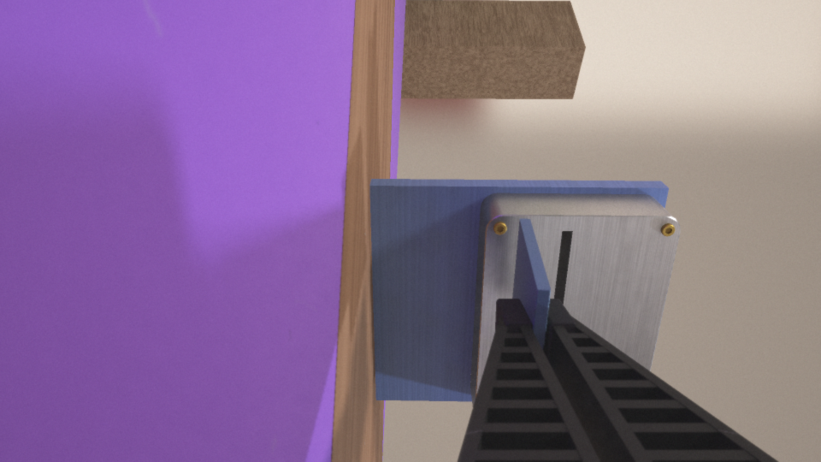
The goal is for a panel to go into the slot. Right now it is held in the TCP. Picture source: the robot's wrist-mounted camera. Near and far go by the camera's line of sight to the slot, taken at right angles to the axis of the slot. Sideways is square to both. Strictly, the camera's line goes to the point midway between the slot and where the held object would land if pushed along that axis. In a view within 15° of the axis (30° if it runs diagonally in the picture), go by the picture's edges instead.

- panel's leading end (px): (519, 277)
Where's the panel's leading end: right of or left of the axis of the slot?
left
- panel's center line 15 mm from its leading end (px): (523, 298)
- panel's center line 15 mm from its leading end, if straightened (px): (525, 297)
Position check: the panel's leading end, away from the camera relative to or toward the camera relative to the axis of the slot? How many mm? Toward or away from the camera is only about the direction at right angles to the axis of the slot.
toward, 19.2 mm
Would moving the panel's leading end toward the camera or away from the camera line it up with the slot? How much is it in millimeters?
away, 19.2 mm
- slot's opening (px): (560, 285)
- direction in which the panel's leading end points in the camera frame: [0.07, -0.43, 0.90]
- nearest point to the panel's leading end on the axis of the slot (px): (569, 305)
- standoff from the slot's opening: 15.7 mm
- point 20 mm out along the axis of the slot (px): (572, 311)
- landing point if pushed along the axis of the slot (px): (513, 258)
